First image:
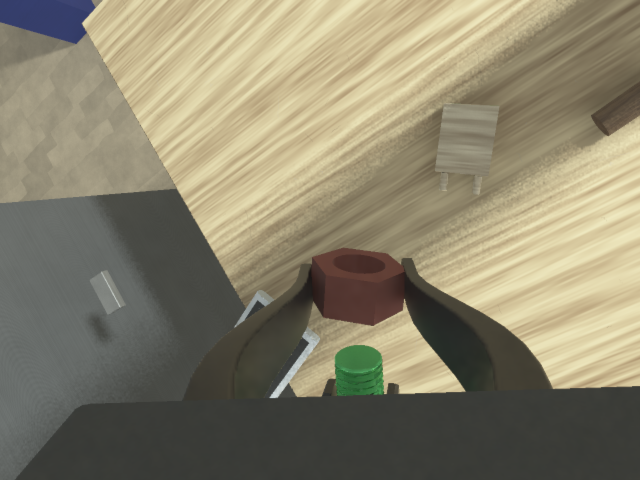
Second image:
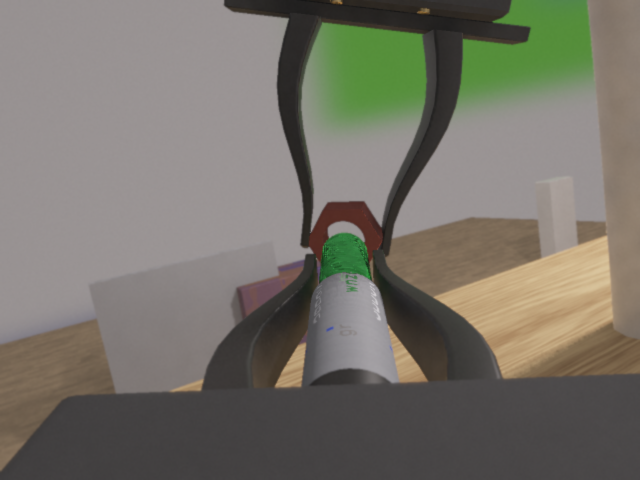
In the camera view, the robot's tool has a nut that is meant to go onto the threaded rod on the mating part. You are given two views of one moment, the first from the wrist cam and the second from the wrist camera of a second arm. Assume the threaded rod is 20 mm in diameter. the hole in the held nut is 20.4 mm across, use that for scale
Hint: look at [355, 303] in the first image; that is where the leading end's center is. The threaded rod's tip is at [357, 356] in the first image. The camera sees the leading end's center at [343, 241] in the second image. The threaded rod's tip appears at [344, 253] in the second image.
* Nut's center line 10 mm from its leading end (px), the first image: [357, 280]
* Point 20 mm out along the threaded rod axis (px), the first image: [355, 311]
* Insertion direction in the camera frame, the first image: [0.08, 0.95, 0.30]
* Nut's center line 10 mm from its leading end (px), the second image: [345, 235]
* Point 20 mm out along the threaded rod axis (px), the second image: [343, 238]
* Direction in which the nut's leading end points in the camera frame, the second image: [-0.17, 0.31, -0.94]
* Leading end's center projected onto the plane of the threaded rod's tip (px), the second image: [344, 258]
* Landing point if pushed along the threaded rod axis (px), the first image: [358, 353]
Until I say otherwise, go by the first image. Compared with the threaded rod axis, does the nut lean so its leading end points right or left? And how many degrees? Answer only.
Left, 8°
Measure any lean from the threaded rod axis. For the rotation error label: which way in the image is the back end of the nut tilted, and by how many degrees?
Right, 8°
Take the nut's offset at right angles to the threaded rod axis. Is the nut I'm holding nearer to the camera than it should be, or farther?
It's farther than it should be.
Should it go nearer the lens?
Yes
